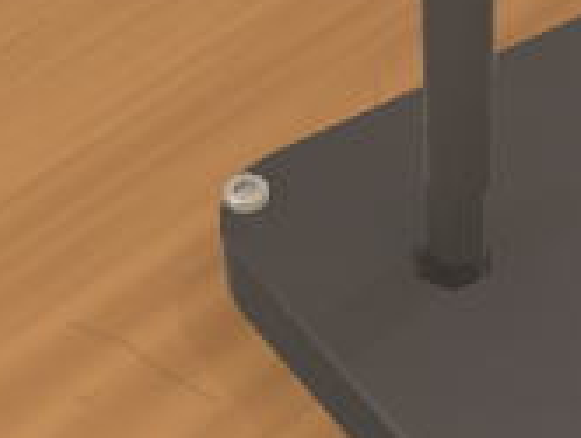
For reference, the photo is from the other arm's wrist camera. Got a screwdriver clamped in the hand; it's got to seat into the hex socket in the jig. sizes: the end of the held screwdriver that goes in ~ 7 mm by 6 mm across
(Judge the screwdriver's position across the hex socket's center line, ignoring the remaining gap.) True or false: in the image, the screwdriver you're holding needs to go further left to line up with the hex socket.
True
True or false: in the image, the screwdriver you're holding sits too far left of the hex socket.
False
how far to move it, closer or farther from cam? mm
closer, 2 mm
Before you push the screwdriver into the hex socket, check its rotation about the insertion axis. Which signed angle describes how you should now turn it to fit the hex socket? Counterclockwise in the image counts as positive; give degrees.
+21°
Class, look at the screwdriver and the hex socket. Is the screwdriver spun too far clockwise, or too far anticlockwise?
clockwise
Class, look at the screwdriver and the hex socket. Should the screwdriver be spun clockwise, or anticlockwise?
anticlockwise
